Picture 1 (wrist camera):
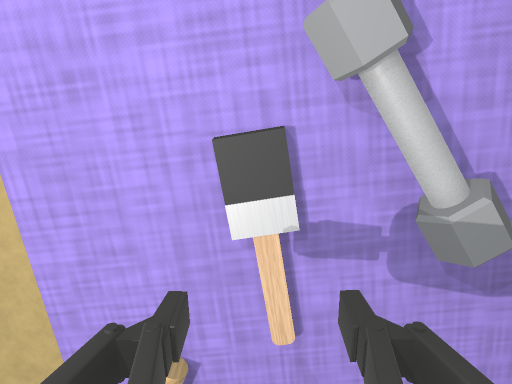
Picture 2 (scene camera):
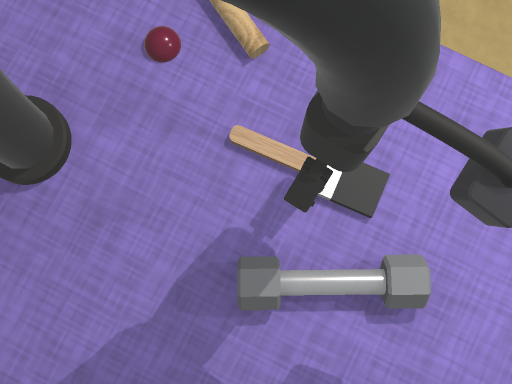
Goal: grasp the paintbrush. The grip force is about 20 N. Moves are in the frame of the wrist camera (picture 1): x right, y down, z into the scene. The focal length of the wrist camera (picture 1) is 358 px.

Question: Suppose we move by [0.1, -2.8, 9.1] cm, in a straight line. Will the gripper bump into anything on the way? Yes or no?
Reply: No
